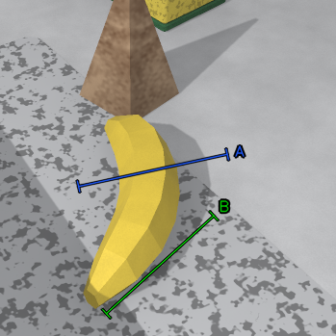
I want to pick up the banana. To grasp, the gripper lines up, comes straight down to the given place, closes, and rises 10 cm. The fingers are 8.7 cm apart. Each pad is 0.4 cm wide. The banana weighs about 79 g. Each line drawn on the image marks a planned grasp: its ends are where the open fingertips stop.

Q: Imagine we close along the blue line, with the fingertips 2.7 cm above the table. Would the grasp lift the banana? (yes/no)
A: no
